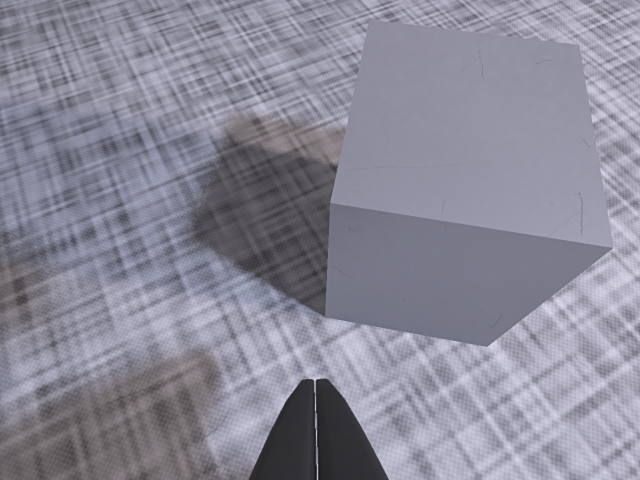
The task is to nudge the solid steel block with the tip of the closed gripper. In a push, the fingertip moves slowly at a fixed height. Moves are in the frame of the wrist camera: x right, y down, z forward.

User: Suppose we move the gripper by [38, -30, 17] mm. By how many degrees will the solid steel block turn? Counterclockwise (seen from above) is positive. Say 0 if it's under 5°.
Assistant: 10

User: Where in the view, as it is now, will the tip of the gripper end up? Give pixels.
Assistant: [458, 253]
